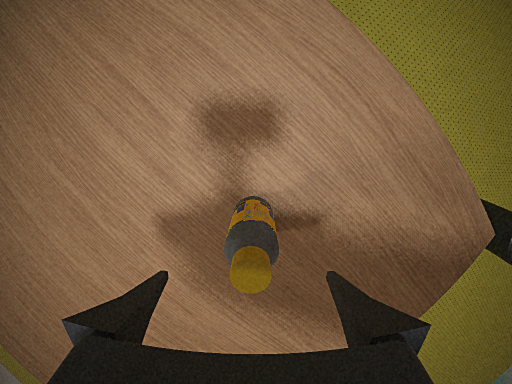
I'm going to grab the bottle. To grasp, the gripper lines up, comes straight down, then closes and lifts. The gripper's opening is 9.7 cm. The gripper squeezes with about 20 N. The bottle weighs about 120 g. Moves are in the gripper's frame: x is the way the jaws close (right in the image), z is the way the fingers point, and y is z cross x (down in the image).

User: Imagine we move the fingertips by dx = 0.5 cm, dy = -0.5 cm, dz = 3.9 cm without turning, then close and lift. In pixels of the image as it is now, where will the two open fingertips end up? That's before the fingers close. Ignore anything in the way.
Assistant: (189, 242) and (320, 241)

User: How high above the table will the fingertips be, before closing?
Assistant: 10.7 cm

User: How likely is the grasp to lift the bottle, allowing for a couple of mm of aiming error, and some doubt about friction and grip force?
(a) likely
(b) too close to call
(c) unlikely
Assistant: c

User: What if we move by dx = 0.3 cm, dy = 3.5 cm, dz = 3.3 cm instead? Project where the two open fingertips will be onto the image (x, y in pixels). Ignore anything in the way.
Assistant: (190, 290) and (315, 290)

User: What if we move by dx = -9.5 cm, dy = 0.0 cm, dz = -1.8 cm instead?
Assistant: (40, 271) and (161, 290)
